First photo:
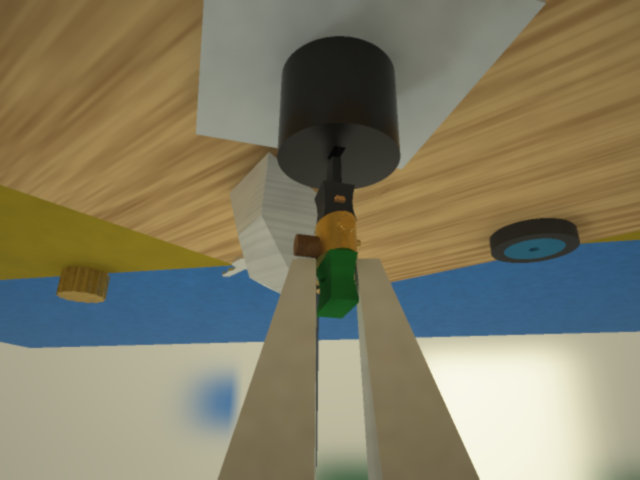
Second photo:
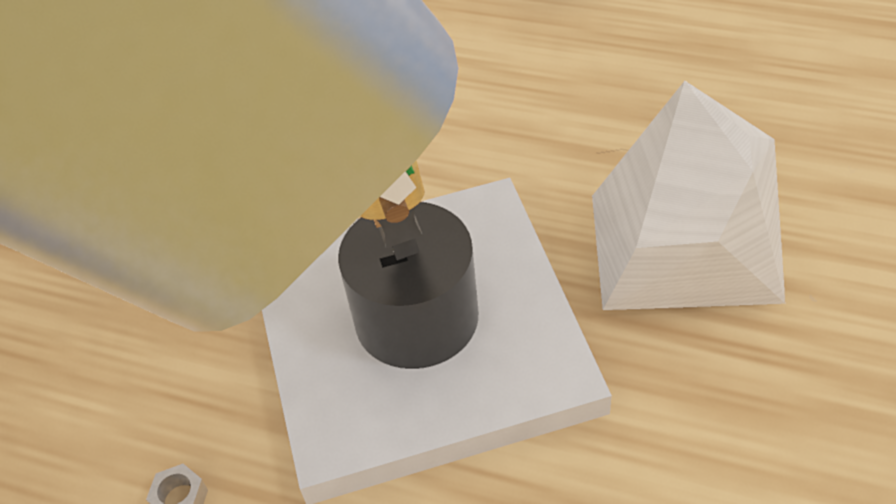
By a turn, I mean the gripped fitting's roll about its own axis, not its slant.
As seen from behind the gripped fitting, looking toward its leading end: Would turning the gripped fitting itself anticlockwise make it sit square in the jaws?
yes
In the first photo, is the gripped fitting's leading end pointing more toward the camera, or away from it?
away
